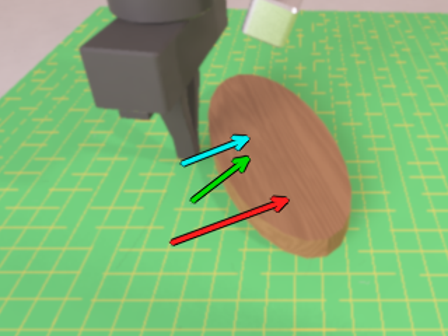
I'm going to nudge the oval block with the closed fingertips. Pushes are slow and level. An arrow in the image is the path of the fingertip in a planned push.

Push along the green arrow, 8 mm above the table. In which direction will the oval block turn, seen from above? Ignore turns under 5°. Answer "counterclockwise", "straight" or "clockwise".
straight
